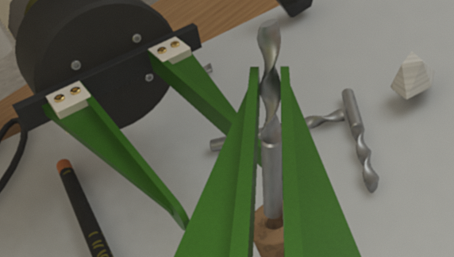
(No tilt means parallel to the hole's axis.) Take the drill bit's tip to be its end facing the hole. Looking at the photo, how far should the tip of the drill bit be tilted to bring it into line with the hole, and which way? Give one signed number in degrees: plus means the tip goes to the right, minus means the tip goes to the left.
15°

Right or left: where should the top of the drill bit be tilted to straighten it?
left
